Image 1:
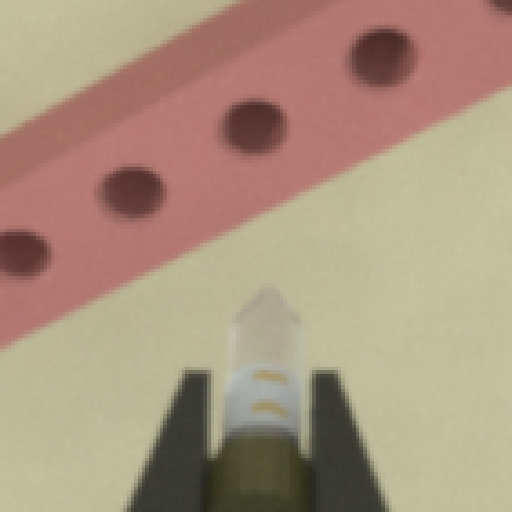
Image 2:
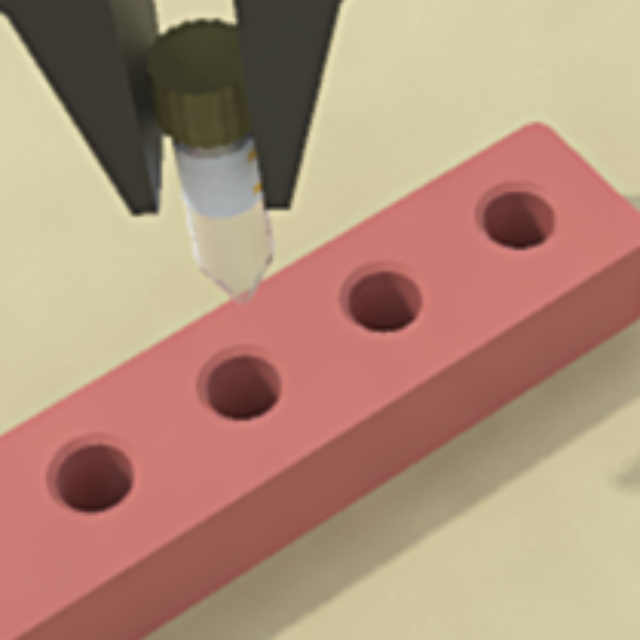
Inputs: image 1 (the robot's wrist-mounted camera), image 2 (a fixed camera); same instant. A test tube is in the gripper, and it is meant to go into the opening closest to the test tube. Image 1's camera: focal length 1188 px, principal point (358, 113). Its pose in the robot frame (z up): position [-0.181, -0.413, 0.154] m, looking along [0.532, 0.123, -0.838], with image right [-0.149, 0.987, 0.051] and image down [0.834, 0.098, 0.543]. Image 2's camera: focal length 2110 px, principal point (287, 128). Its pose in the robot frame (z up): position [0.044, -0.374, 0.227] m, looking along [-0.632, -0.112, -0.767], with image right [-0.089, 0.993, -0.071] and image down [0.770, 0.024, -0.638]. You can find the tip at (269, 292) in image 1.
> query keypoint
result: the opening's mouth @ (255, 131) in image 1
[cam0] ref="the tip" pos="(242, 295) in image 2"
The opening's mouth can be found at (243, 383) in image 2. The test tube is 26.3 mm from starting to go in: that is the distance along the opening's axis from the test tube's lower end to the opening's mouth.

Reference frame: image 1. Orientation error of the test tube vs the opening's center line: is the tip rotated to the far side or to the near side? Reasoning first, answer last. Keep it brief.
If it were straight, the test tube would be seen about 41° from end-on
It's seen about 38° from end-on
Its tail end leans 41 - 38 = 3° to the near side, so its tip points to the far side
Answer: Far side
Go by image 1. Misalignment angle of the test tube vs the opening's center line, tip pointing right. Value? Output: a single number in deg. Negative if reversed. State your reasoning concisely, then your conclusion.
Tip at (269, 292)
30 mm back along its center line: (259, 479)
If it were straight, that would be at (266, 491)
The difference has a component of 7.5 px left
At about 9.97 px/mm, that's 7.5 / 9.97 = 0.8 mm
Its tail end leans asin(0.8 / 30) = 2° that way, so its tip points right
Answer: 2
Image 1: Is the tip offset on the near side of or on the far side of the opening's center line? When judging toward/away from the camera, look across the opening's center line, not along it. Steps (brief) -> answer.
Image 1: tip at (269, 292), opening at (255, 131)
Image 2: tip at (242, 295), opening at (243, 383)
Let g be the gap along the axis, d the offset away from image 1's camera, and s the offset to the right in image 1
s ≈ 2.4 mm
In image 1 it looks 19.5 mm out along the axis: 0.56 g + 0.83 d - 0.01 s = 19.5
In image 2 it looks 9.2 mm out along the axis: 0.55 g - 0.83 d - 0.13 s = 9.2
Solving: g = 26.2 mm, d = 5.9 mm
Answer: Far side
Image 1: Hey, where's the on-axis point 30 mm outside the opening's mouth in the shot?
(250, 274)
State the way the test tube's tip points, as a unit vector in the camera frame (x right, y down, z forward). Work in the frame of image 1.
[-0.03, -0.49, 0.87]
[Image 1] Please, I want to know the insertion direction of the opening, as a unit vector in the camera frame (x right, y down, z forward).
[-0.05, -0.54, 0.84]
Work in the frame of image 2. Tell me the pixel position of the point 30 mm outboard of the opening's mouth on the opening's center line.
(218, 231)
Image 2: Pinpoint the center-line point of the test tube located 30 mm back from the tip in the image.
(208, 102)
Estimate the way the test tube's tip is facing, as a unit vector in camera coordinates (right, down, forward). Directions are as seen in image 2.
[0.10, 0.68, 0.73]
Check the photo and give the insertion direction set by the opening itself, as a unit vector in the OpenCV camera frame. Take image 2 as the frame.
[0.07, 0.64, 0.77]
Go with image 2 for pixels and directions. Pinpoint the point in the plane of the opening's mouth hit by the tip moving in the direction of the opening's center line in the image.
(262, 425)
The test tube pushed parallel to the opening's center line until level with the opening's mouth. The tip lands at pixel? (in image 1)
(272, 166)
